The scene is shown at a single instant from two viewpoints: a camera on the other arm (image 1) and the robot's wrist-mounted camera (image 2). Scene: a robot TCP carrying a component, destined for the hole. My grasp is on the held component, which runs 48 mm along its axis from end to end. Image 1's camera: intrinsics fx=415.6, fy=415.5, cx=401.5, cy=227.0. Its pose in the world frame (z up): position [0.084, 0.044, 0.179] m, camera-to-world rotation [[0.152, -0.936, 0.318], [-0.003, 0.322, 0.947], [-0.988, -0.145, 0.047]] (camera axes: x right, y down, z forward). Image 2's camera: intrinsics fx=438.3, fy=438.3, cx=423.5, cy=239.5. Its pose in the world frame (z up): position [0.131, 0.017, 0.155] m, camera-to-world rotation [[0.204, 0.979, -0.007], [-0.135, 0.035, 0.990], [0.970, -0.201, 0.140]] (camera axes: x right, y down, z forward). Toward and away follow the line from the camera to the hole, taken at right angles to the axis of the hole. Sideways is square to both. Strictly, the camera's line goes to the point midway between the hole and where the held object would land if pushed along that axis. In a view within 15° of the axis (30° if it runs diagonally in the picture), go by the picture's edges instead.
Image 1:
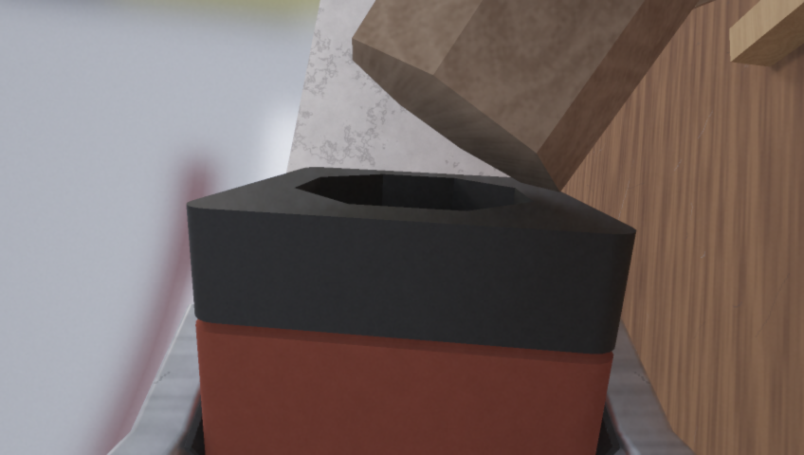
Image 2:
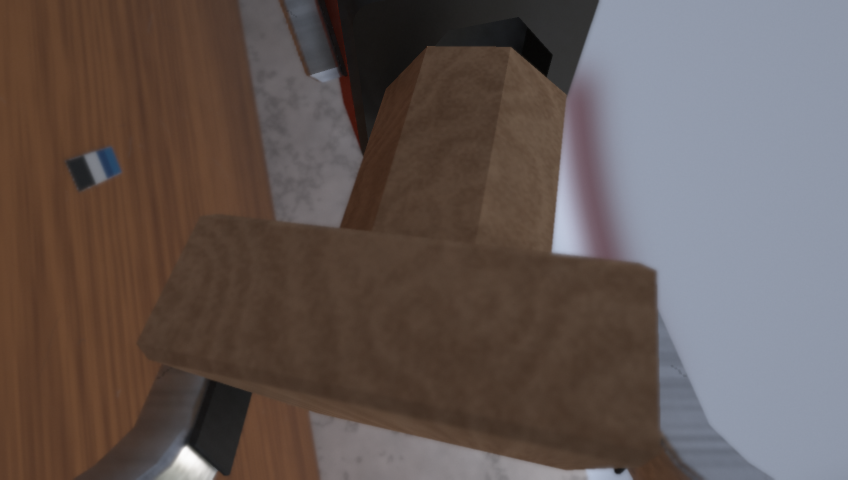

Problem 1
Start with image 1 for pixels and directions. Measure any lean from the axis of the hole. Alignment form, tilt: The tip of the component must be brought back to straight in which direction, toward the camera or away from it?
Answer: The tip must be brought back 9° away from the camera.

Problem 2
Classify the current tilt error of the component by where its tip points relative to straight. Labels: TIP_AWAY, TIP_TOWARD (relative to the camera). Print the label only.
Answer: TIP_TOWARD

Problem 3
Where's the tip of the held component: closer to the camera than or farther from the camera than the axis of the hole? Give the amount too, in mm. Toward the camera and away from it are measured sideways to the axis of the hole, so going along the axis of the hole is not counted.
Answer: closer, 3.8 mm

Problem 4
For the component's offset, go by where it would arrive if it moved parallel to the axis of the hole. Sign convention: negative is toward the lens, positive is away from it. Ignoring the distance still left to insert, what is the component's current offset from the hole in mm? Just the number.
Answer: -3.8

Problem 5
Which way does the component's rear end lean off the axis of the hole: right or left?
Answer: right

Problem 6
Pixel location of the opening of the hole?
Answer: [414, 187]

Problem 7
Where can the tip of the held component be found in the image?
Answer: [450, 122]

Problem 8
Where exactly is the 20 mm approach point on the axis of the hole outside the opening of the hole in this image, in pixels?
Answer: [422, 26]

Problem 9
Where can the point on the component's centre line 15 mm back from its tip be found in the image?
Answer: [524, 12]

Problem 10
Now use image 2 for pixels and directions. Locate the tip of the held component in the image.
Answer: [474, 118]

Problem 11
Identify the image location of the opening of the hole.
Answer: [474, 99]

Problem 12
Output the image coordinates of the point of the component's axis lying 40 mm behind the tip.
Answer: [423, 360]

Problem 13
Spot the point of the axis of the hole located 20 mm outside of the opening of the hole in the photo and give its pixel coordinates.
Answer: [523, 176]

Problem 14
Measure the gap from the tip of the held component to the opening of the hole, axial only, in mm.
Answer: 8.6 mm

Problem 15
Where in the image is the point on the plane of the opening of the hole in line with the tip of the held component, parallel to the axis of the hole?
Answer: [455, 86]

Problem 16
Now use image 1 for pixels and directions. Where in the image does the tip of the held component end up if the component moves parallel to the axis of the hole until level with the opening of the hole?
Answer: [445, 193]

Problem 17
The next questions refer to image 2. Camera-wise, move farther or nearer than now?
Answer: Farther

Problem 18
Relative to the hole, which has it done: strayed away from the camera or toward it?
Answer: toward

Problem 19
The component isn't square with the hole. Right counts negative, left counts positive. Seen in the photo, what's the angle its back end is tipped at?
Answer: 31°
